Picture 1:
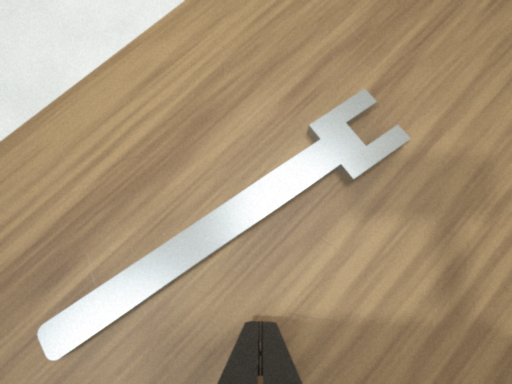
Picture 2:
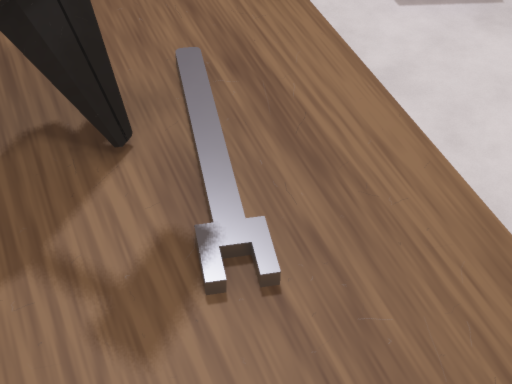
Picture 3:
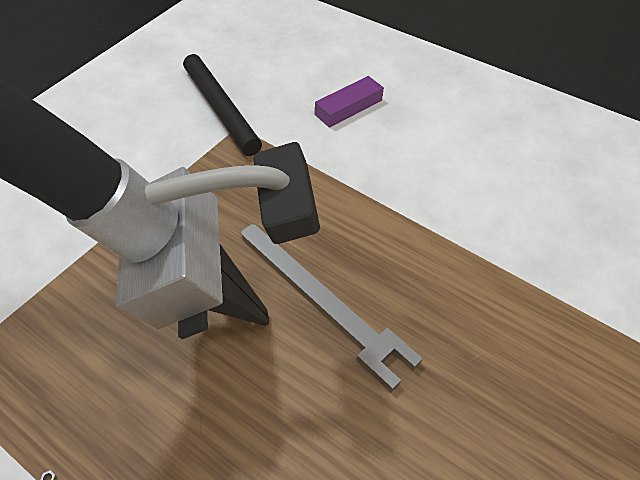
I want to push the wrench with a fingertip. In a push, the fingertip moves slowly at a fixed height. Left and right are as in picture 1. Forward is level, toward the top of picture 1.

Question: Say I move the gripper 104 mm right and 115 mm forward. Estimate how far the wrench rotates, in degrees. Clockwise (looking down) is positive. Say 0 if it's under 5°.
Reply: 0
